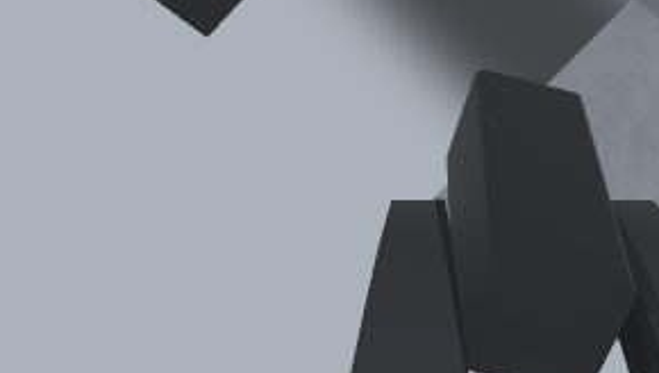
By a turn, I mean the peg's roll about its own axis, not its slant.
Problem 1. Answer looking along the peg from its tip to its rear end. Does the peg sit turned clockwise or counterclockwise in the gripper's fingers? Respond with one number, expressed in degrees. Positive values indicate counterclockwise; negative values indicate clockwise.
14
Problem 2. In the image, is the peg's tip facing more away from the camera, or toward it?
away
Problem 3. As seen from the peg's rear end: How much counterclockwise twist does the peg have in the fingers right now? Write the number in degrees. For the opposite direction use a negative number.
-14
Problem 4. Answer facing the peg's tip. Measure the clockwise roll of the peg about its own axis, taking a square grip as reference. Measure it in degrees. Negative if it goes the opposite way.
-14
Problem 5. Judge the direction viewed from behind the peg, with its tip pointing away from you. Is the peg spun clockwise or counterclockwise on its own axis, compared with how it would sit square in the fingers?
clockwise
